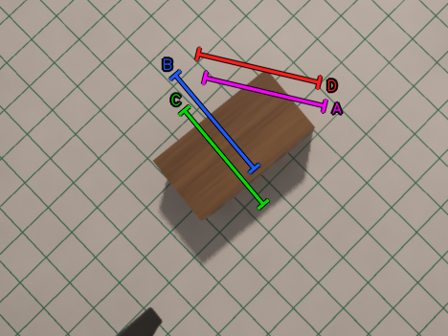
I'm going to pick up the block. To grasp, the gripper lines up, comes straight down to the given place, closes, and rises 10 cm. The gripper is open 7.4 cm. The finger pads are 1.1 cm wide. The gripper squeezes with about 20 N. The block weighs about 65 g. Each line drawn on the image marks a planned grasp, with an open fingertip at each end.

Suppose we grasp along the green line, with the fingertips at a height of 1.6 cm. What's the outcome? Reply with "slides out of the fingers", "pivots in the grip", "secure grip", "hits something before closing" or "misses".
secure grip
